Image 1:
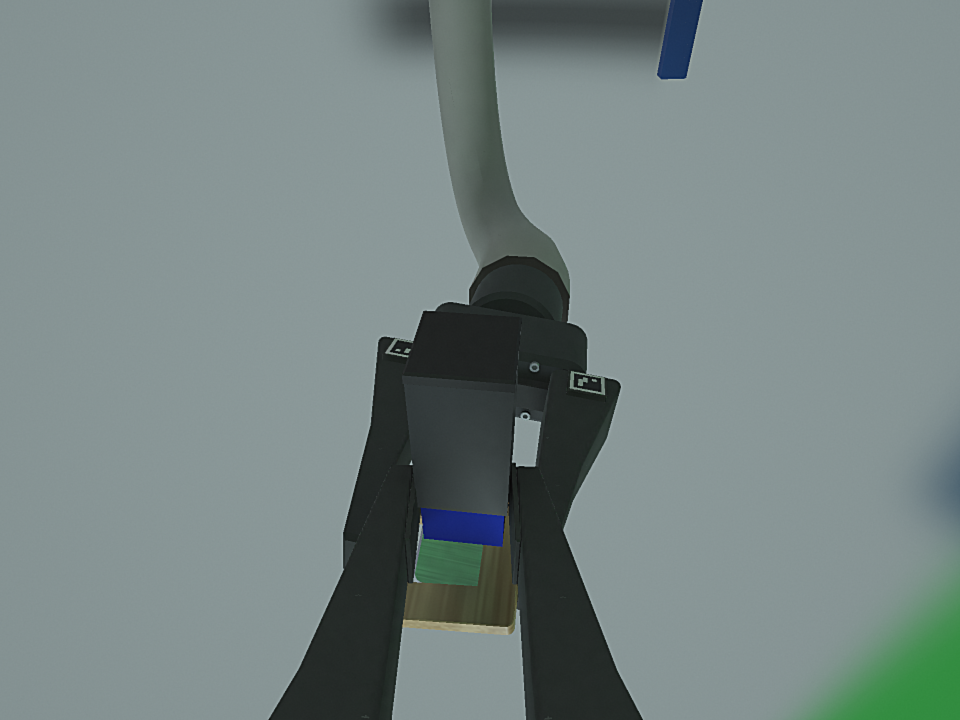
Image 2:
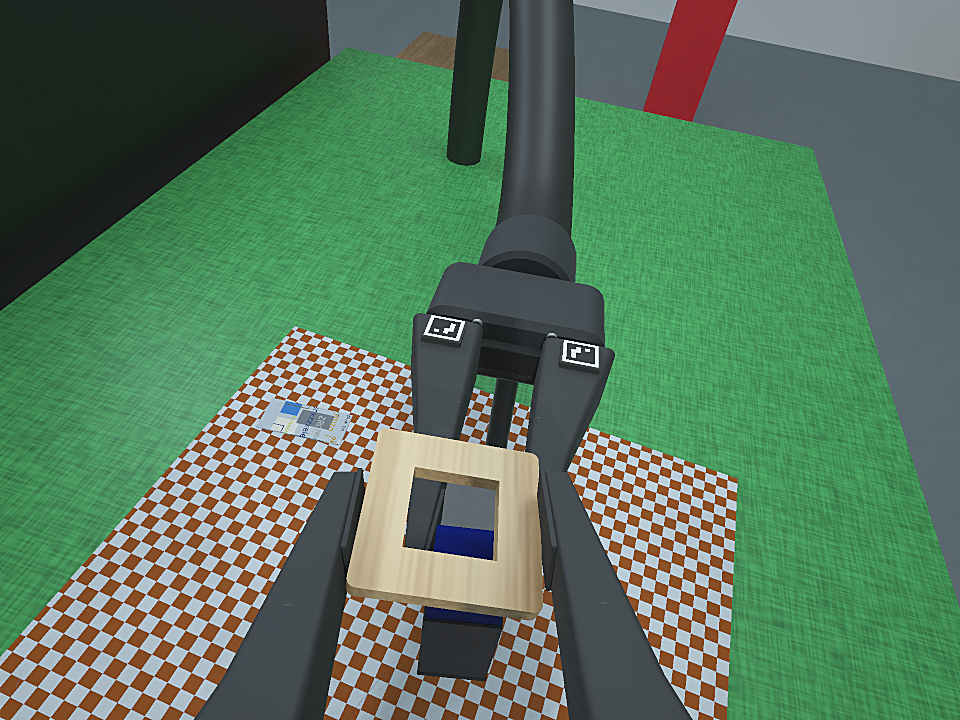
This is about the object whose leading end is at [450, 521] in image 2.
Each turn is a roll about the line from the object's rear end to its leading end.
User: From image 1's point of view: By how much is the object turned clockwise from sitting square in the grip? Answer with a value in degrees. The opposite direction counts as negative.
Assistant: -4
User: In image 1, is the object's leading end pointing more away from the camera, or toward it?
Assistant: toward
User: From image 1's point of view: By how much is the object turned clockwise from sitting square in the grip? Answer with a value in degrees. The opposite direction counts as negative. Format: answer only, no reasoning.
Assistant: -4
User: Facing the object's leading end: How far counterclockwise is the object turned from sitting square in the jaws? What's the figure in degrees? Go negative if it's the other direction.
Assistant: 4
